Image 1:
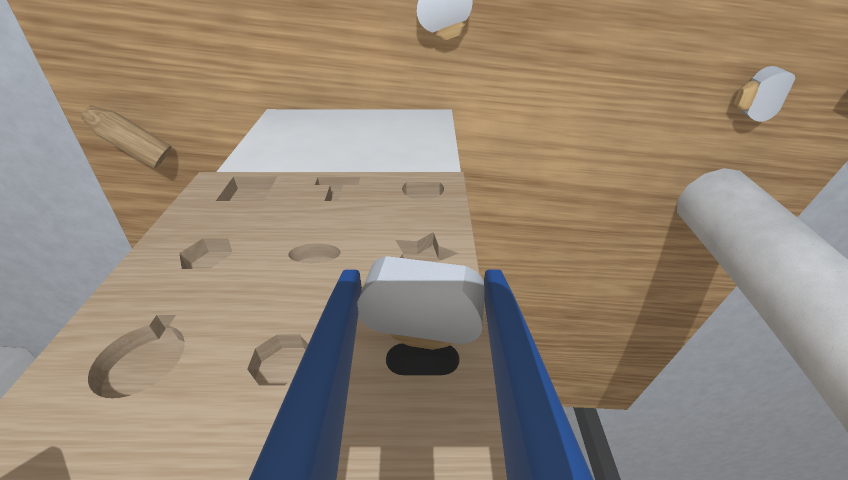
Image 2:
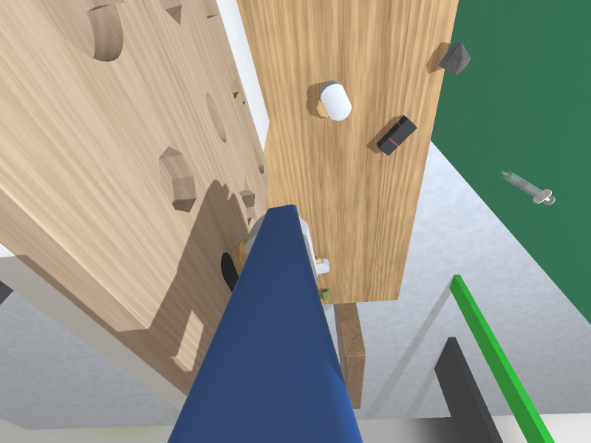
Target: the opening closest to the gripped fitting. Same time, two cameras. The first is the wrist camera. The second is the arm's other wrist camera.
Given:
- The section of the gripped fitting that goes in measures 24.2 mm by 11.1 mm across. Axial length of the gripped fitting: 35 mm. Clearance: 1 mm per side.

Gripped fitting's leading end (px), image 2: (237, 264)
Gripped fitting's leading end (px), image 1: (422, 340)
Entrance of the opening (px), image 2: (232, 276)
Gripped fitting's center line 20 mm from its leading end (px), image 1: (422, 304)
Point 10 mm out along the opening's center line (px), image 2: (254, 274)
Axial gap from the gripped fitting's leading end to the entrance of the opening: 1 mm
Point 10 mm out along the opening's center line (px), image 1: (422, 341)
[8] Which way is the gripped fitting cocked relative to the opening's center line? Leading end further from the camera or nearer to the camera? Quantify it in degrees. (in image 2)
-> 0 degrees
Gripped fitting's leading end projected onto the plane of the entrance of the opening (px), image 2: (235, 264)
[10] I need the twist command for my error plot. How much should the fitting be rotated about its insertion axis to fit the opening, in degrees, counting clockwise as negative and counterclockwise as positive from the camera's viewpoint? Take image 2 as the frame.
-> 10°
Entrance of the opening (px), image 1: (422, 358)
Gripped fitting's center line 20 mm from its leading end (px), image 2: (279, 258)
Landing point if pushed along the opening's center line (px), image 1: (422, 342)
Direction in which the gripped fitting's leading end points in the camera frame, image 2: [-0.98, 0.15, 0.14]
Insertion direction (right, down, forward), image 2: [-0.98, 0.16, 0.14]
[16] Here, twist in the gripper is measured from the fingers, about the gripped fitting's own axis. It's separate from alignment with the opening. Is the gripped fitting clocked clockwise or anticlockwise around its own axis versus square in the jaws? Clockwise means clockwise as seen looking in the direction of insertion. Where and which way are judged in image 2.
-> Clockwise
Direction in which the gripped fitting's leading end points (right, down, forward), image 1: [0.00, 0.76, 0.65]
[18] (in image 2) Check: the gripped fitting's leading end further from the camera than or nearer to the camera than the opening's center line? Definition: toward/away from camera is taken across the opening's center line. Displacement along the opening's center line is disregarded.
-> Further
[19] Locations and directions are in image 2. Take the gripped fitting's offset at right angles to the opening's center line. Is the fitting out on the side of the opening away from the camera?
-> Yes
